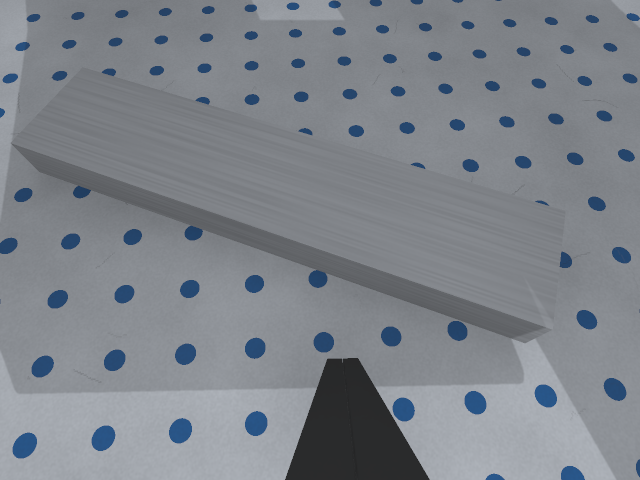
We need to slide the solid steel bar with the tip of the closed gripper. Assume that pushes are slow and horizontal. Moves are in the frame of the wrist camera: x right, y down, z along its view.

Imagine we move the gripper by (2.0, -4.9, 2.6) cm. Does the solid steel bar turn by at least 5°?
Yes.

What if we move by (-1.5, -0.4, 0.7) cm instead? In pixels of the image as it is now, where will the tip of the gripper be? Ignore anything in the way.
(283, 344)
